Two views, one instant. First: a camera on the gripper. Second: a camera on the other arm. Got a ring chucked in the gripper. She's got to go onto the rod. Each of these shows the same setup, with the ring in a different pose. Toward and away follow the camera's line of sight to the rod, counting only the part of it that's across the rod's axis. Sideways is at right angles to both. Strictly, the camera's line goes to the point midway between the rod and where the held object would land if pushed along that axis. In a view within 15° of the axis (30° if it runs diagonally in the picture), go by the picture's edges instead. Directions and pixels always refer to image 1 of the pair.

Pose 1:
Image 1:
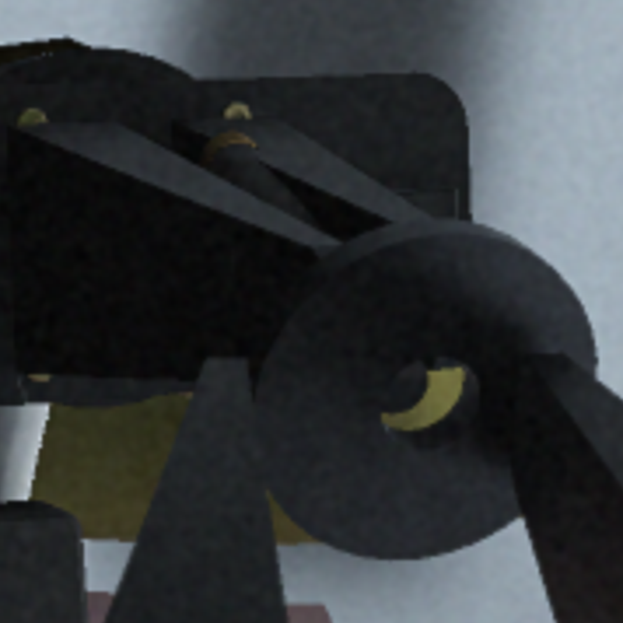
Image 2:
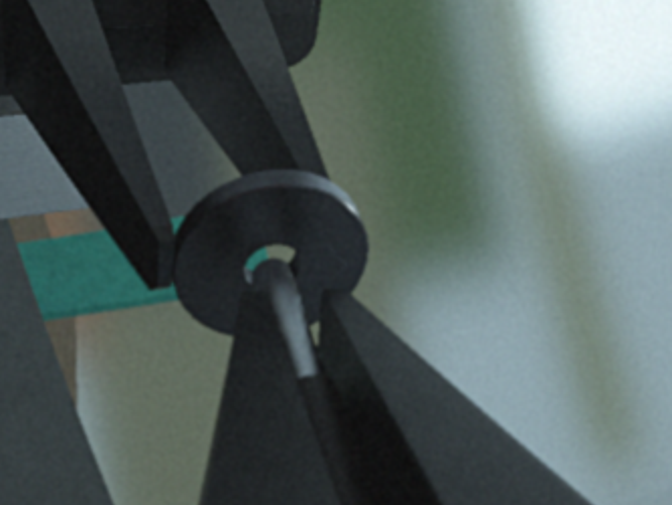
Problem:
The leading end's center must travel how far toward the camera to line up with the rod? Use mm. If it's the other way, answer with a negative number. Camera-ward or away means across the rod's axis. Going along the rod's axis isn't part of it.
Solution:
-0.2
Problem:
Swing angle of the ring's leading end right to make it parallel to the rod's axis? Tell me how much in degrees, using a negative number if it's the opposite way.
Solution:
0
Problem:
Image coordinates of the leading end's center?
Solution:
(415, 384)

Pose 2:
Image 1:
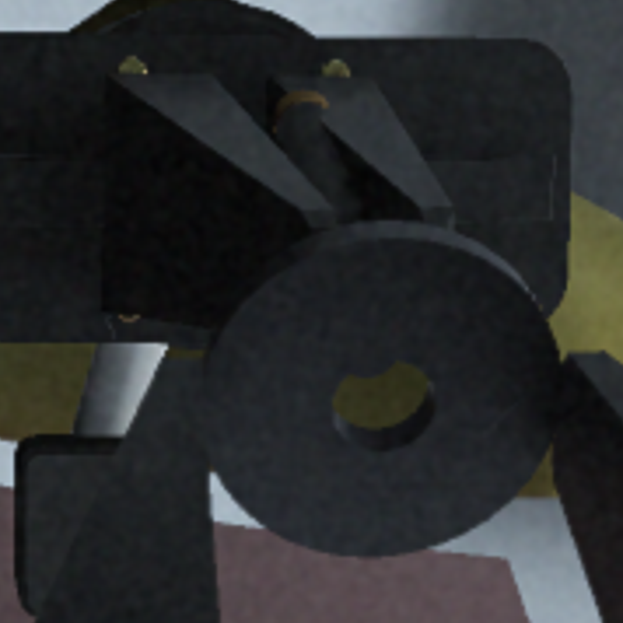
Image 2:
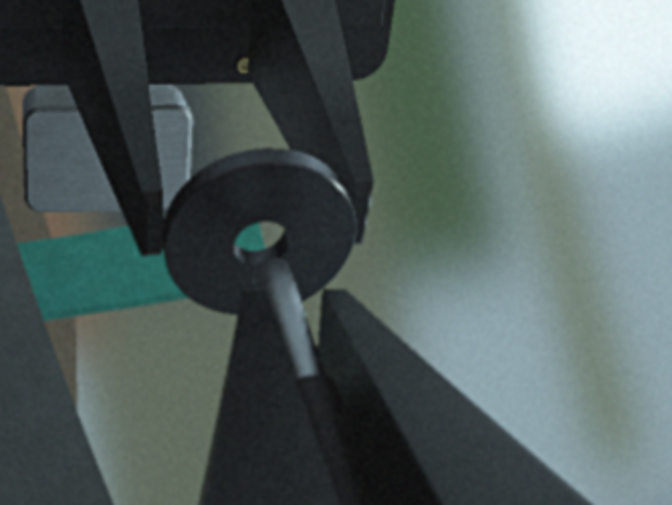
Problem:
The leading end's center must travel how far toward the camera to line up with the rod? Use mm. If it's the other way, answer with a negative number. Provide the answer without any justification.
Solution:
0.0
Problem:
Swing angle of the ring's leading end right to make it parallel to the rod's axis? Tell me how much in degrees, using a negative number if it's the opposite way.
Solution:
0
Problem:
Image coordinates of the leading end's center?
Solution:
(377, 384)
